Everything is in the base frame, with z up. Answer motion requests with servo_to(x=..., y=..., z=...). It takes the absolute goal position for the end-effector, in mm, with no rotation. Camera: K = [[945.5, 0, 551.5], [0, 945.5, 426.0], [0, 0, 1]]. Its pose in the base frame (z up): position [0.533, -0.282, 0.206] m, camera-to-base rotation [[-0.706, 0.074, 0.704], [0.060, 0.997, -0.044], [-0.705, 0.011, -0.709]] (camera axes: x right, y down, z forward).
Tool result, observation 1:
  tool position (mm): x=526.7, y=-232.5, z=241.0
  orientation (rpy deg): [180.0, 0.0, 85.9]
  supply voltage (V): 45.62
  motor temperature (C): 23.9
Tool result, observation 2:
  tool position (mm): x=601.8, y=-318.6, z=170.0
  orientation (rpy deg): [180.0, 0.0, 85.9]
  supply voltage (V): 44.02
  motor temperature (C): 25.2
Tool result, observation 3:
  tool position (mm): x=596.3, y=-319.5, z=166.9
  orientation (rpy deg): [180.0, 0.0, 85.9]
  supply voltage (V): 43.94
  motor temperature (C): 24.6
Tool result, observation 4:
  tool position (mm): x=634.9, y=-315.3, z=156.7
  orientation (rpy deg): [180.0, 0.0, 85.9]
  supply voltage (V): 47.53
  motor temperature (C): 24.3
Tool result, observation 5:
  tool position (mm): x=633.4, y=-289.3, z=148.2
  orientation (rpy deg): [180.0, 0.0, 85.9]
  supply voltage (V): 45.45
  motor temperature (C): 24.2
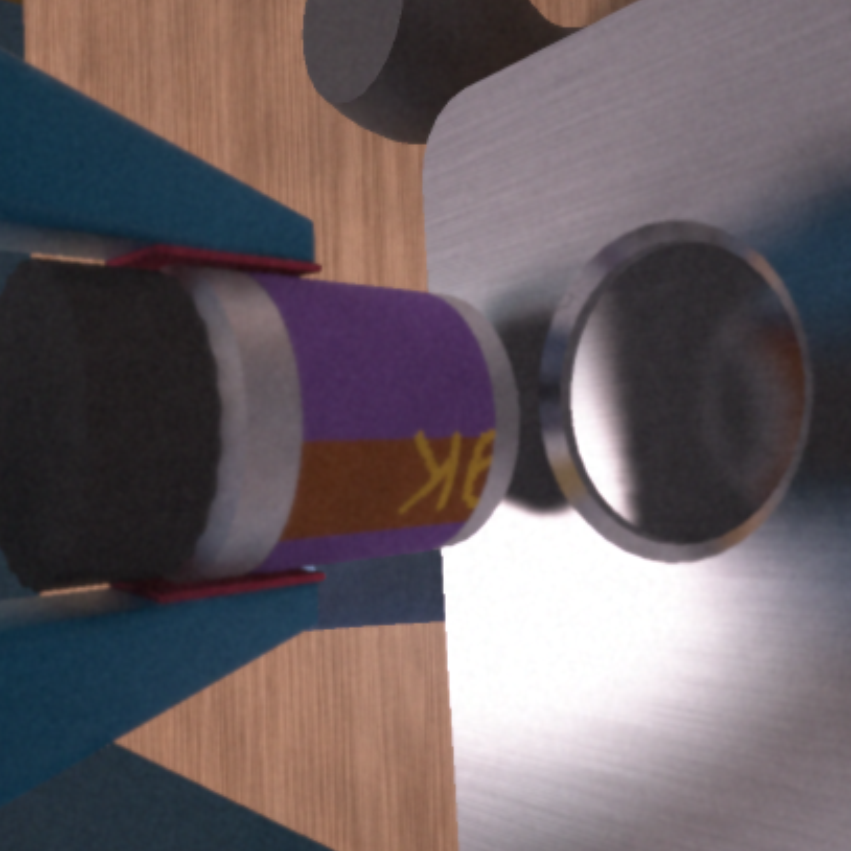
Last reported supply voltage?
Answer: 45.45 V
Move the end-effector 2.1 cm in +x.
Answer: servo_to(x=654.4, y=-289.3, z=148.2)
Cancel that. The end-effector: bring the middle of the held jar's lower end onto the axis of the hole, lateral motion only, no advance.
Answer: servo_to(x=602.2, y=-290.2, z=148.2)
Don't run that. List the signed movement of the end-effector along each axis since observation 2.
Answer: x=31.6, y=29.3, z=-21.8
